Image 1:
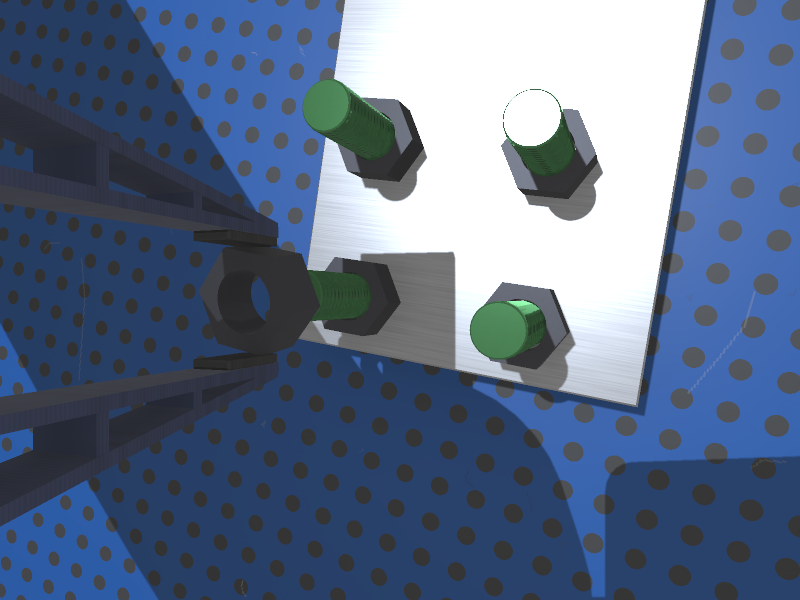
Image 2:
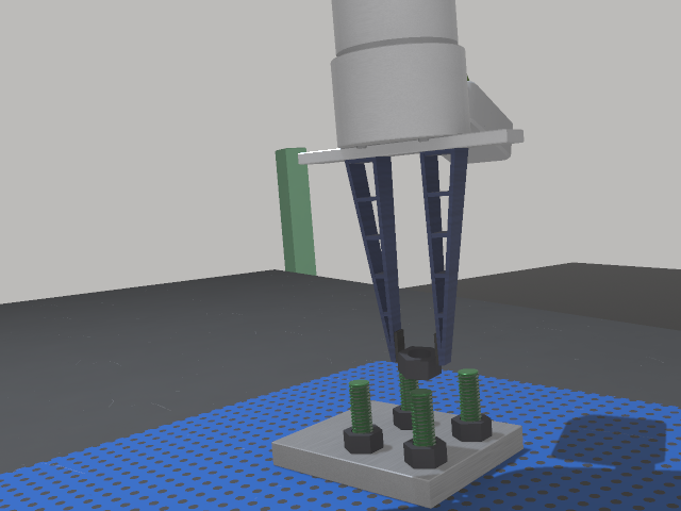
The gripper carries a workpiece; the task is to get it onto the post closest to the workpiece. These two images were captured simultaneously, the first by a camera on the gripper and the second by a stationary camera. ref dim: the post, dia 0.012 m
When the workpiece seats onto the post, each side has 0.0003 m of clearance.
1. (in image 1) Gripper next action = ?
Swing the workpiece's tail end 8° up in the image and 6° closer to the camera, pivoting on its leading end. Then guide it straight on.

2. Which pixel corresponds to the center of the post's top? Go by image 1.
[298, 295]

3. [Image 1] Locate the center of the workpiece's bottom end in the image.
[275, 295]

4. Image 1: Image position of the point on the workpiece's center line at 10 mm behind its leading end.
[243, 301]

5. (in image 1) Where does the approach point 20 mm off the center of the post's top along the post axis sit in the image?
[247, 294]

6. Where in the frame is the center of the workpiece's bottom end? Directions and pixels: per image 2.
[419, 372]

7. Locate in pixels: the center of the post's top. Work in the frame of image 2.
[420, 391]

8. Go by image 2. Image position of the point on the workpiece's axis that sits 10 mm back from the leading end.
[419, 354]

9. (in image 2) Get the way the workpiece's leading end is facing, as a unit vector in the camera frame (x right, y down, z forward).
[0.02, 0.97, 0.24]

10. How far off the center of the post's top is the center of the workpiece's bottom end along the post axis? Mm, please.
10 mm

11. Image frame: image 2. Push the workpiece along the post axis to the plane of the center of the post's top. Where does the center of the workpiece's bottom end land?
[421, 391]

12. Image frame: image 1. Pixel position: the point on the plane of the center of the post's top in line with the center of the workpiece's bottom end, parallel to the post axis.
[299, 295]
